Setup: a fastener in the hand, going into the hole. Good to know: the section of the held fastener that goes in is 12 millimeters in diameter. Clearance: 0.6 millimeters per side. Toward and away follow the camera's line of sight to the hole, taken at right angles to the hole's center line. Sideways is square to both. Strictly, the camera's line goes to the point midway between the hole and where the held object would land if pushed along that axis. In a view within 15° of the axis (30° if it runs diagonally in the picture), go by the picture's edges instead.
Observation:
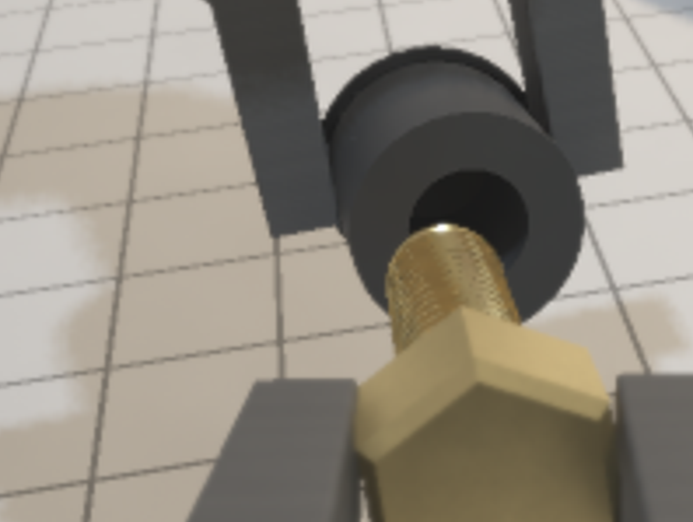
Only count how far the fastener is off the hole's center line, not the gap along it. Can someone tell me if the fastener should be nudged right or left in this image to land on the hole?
It should be nudged right.

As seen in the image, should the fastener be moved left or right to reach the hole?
Right

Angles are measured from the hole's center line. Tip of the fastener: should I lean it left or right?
Left.
